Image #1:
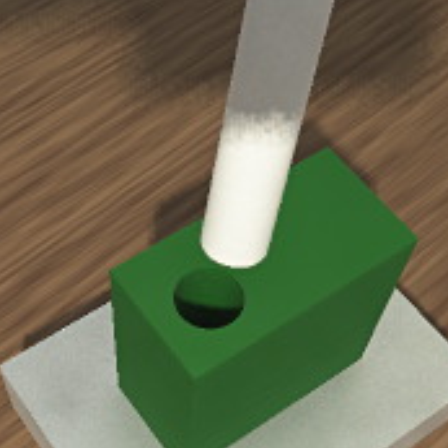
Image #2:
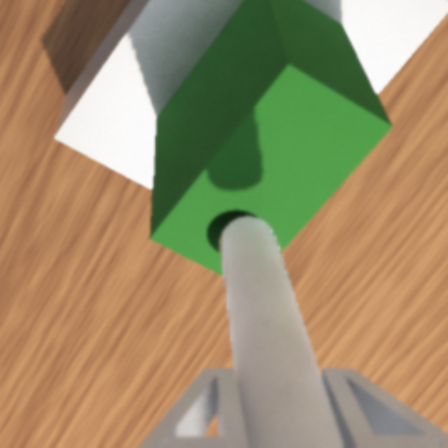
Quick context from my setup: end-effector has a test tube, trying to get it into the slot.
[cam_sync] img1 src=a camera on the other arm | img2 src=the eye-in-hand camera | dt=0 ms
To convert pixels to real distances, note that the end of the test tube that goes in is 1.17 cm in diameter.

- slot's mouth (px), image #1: (209, 297)
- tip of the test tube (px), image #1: (233, 248)
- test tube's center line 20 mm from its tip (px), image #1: (257, 142)
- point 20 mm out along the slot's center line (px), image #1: (217, 230)
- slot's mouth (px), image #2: (235, 233)
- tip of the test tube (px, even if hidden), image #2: (248, 243)
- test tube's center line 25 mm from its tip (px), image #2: (260, 298)
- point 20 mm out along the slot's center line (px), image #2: (243, 304)
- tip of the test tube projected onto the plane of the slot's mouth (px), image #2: (244, 213)
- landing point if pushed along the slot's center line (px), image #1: (228, 278)
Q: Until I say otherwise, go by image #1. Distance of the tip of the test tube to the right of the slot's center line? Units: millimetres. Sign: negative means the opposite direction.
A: +3.0
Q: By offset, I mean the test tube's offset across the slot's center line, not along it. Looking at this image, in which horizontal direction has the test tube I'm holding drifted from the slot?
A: To the right.
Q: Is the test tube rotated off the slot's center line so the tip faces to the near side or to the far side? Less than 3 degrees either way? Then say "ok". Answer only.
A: near side
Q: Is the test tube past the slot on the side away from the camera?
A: Yes
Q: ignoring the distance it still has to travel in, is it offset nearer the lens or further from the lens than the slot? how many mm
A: further from the lens, 4.7 mm
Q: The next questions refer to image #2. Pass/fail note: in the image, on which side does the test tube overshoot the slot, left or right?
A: Right
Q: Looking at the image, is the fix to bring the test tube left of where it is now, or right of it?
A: The fix is to bring it left.
